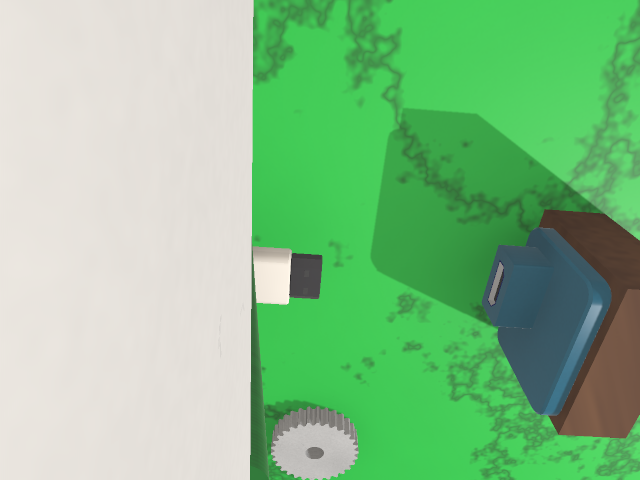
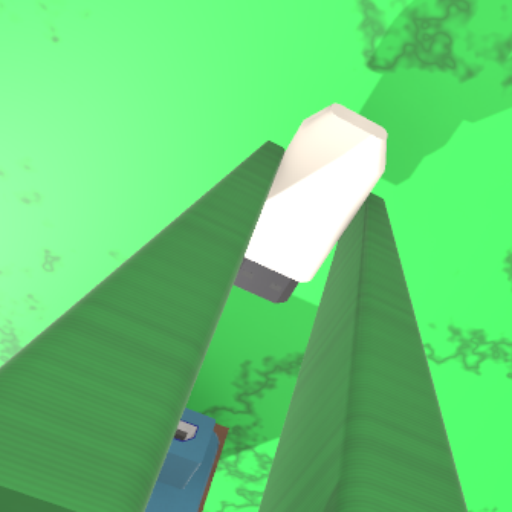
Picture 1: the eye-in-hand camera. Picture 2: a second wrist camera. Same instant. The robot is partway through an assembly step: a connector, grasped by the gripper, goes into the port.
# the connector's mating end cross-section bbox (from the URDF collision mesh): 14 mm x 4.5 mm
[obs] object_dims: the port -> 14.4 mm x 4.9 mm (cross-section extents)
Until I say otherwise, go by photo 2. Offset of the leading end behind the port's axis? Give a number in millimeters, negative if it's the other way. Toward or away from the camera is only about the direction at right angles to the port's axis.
-3

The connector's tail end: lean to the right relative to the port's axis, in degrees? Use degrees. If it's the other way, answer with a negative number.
0

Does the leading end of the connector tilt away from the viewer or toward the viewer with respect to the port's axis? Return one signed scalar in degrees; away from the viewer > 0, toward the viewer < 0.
0

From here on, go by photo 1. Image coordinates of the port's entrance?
(496, 285)

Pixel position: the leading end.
(320, 279)

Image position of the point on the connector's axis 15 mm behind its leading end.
(269, 275)

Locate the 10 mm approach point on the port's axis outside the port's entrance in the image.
(464, 283)

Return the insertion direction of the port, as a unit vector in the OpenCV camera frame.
[1.00, 0.07, 0.03]

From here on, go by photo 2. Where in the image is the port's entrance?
(166, 425)

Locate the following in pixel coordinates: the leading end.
(255, 287)

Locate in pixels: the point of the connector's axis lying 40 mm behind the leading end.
(345, 144)

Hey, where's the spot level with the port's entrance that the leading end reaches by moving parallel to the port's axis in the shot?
(162, 436)

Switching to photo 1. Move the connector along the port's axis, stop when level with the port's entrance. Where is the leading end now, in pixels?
(500, 291)

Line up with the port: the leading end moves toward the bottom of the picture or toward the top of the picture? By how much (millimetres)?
up, 2 mm
